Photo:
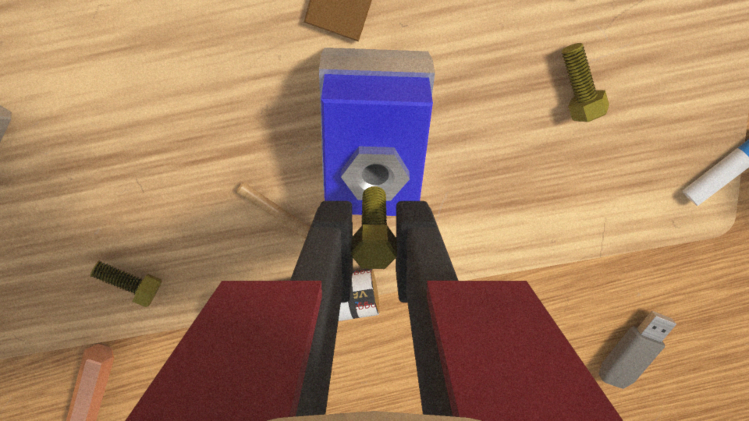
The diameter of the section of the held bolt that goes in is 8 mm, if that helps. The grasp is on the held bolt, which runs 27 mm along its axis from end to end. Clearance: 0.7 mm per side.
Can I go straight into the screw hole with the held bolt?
Yes. It's lined up and straight, so push it straight in.
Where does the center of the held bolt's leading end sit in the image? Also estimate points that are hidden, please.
(374, 194)
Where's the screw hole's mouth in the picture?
(375, 178)
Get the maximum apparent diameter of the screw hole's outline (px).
27
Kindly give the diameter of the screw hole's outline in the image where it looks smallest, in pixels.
21
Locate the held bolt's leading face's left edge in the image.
(362, 194)
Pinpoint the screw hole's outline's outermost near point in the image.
(375, 167)
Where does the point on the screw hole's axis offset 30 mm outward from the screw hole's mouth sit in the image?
(375, 241)
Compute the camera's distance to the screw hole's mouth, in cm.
18.2 cm
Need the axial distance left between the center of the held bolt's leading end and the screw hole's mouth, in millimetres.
8.5
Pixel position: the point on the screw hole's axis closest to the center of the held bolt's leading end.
(375, 194)
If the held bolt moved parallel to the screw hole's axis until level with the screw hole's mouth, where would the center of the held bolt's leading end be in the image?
(374, 178)
